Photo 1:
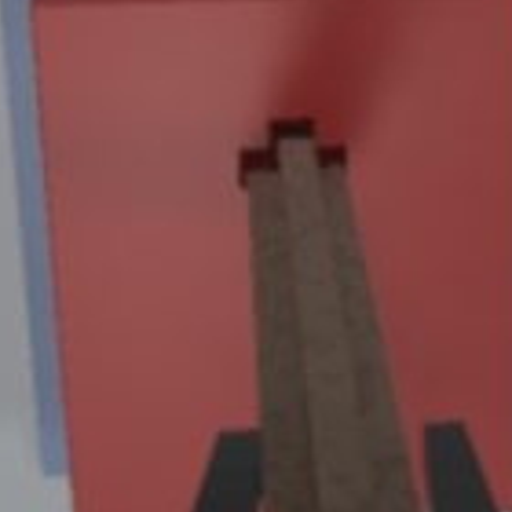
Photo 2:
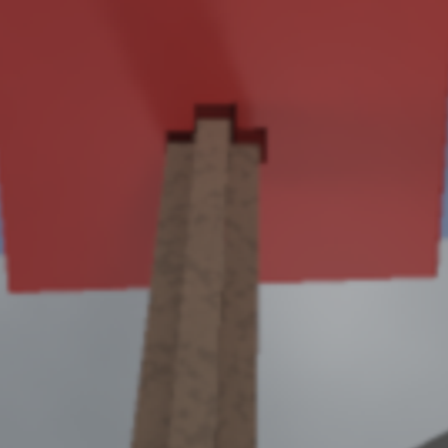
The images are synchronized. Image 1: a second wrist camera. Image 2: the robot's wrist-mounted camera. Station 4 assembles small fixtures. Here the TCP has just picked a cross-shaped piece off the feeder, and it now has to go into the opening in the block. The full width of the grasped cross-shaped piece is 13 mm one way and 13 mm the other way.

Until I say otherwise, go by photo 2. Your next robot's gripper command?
Swing the cross-shaped piece's back end 5 deg to the right and 5 deg toward the viewer, pivoting on its leading end. Move the cross-shaped piece 1 mm away from the viewer. Then guide it straight in.
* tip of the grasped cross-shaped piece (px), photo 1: (296, 185)
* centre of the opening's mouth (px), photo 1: (292, 167)
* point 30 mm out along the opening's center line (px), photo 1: (285, 316)
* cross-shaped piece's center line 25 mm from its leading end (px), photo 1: (310, 290)
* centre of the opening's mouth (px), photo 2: (216, 147)
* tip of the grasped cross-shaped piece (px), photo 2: (213, 157)
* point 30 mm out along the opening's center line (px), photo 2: (228, 292)
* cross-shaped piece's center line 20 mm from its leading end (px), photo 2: (206, 263)
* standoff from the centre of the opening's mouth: 3 mm
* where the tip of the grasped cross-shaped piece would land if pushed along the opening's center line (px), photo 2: (212, 144)
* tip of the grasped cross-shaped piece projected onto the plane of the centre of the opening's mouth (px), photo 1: (296, 172)
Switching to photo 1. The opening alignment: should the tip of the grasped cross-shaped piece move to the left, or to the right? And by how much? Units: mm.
1 mm left
